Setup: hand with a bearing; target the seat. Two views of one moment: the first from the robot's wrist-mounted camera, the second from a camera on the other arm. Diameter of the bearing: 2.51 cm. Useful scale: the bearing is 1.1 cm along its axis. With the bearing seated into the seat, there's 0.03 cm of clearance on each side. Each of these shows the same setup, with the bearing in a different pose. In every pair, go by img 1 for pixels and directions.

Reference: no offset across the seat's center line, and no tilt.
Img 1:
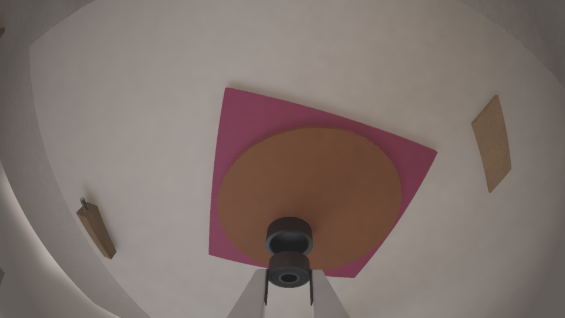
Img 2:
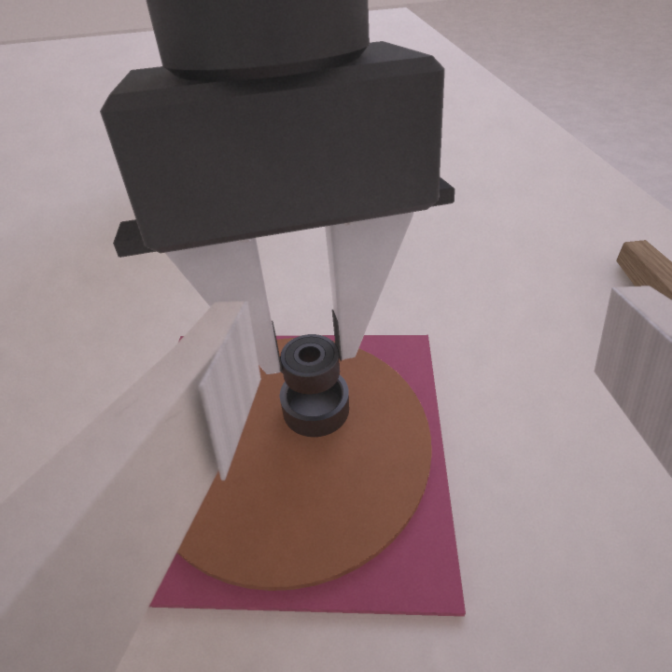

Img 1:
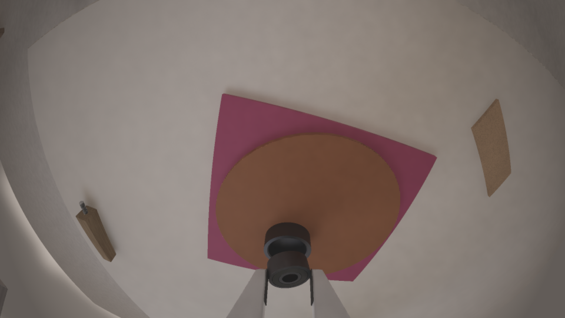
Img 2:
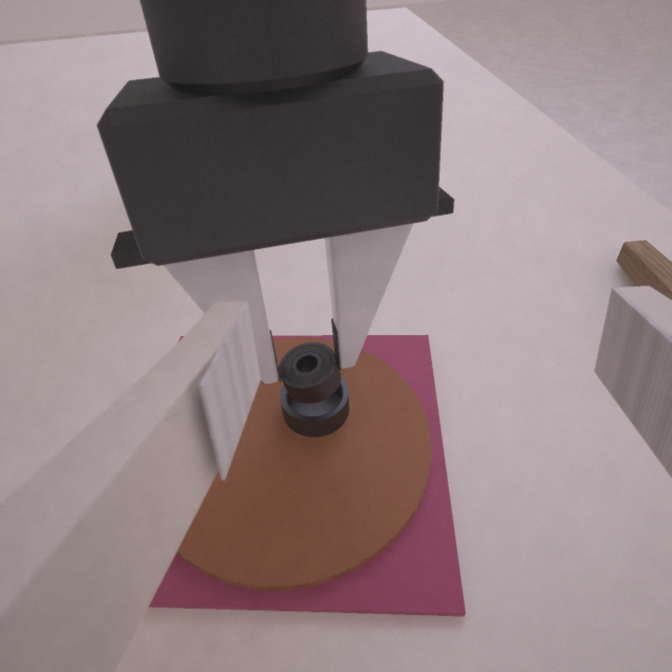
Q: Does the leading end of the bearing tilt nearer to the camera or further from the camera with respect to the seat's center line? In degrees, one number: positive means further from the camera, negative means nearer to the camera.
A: 0

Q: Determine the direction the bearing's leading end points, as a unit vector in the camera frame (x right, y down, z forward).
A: [-0.14, -0.43, 0.89]

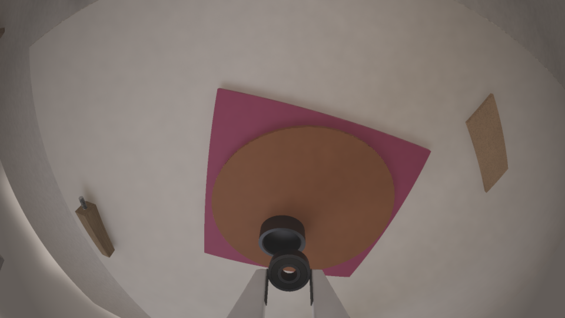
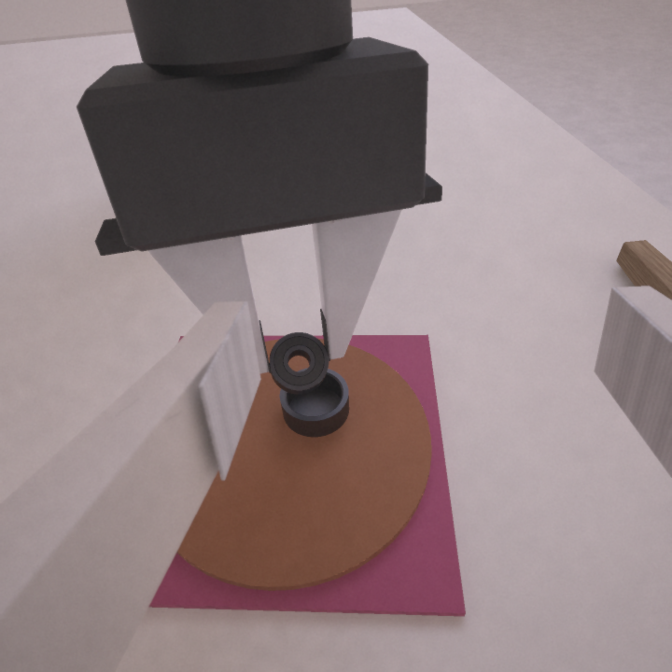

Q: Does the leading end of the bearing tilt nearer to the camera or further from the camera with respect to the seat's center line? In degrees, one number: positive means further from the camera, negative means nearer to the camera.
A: 31

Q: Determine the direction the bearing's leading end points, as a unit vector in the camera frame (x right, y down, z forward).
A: [0.06, 0.10, 0.99]
